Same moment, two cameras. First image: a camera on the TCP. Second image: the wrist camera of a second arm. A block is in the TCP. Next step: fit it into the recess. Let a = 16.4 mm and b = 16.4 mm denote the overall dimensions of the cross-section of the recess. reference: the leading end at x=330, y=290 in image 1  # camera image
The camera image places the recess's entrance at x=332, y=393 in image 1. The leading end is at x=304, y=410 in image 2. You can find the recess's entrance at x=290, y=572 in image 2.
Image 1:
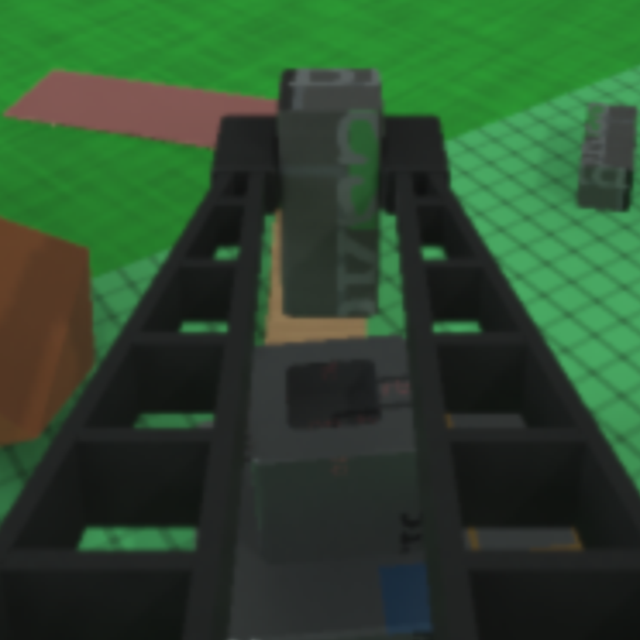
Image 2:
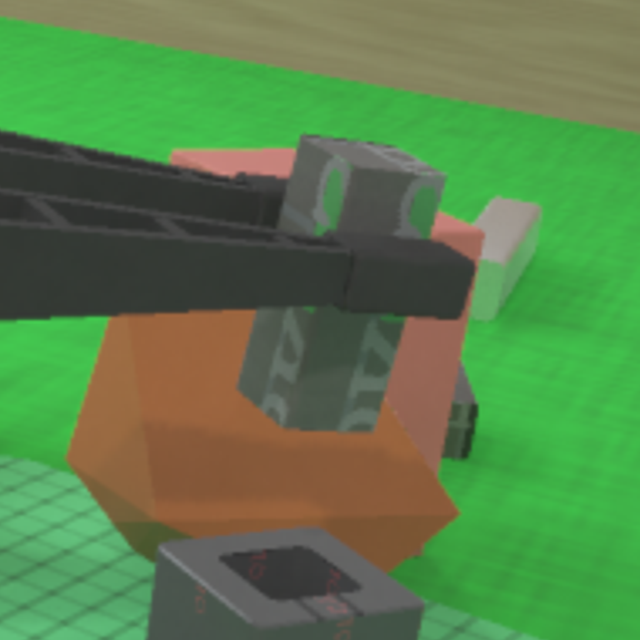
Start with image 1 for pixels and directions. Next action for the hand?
Tilt the block's tail end 3° left and 5° to the near side, pivoting on its leading end. Turn it 4° counterclockwise, as seen from its tail end. Move the block 0.6 mm left and 2.6 mm to the far side. Then push it straight in.
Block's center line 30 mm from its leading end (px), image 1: x=330, y=125
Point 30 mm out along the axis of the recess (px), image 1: x=324, y=258
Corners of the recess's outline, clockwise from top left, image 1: x=284, y=365, x=374, y=358, x=383, y=423, x=288, y=431
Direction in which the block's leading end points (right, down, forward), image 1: [0.00, 0.89, 0.46]
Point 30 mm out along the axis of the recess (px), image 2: x=322, y=376
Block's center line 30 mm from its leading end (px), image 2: x=361, y=200
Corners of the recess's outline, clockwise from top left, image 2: x=213, y=555, x=306, y=544, x=368, y=590, x=272, y=602
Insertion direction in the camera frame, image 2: [-0.11, 0.90, 0.42]
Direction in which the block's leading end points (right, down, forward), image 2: [-0.21, 0.88, 0.42]
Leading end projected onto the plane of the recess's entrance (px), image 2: x=277, y=576
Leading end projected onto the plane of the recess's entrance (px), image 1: x=336, y=403

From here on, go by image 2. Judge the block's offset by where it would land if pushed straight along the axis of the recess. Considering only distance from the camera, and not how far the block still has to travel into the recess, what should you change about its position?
Move it farther from the camera

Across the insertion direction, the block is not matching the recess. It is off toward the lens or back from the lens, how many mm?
Toward the lens, 2.0 mm.
